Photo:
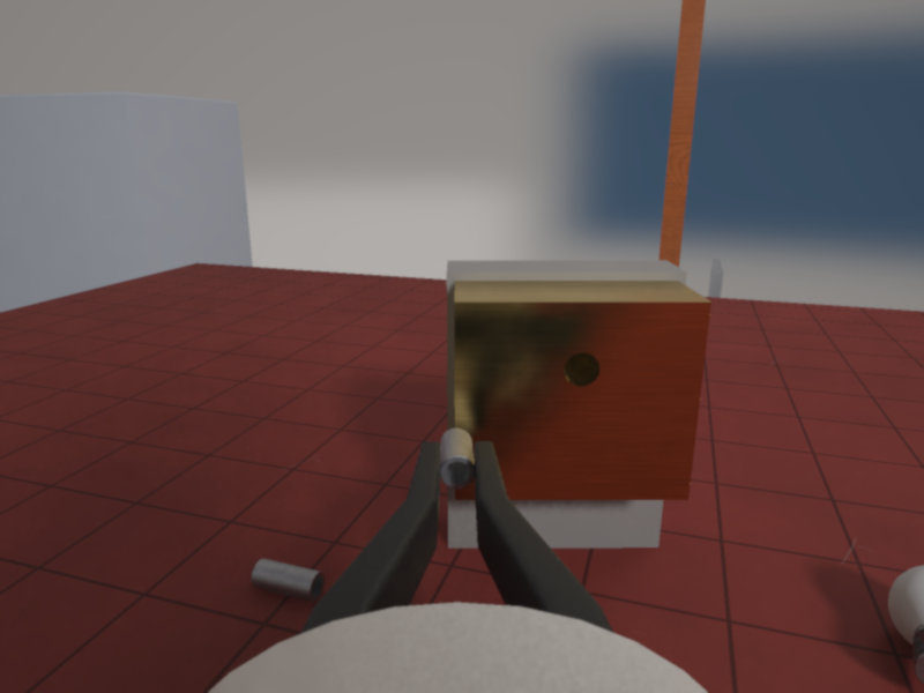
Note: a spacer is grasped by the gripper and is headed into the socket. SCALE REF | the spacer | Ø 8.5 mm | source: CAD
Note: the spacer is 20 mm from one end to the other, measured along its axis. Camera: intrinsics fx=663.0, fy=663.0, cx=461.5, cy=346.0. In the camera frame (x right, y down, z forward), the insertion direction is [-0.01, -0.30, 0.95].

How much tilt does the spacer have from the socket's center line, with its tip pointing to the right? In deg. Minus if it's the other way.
-2

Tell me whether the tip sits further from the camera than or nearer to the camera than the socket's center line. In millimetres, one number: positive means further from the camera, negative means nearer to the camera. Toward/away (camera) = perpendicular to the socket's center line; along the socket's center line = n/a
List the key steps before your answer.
Tip at (456, 443), socket at (582, 369)
Gap along the axis ≈ 1.7 mm
Pushed straight in, it lands at (456, 440)
Its miss has a component of 41.6 px further from the camera
Scale that way ≈ 3.46 px/mm
Offset = 41.6 / 3.46 = 12.0 mm
So: +12.0

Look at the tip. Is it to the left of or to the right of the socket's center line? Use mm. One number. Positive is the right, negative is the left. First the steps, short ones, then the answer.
Tip at (456, 443), socket at (582, 369)
Gap along the axis ≈ 1.7 mm
Pushed straight in, it lands at (456, 440)
Its miss has a component of 138.5 px to the left
Scale that way ≈ 3.75 px/mm
Offset = 138.5 / 3.75 = 36.9 mm
So: -36.9

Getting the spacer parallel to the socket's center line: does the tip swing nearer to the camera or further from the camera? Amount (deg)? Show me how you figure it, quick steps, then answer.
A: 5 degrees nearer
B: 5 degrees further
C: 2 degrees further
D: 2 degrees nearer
If it were straight, the spacer would be seen about 26° from end-on
It's seen about 21° from end-on
Its back end leans 26 - 21 = 5° nearer to the camera, so its tip points further from the camera
So: A

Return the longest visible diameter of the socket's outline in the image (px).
36 px

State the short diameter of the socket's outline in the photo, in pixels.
33 px

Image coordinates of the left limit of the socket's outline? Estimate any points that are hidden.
(564, 373)

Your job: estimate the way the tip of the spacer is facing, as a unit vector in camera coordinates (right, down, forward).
[-0.02, -0.21, 0.98]
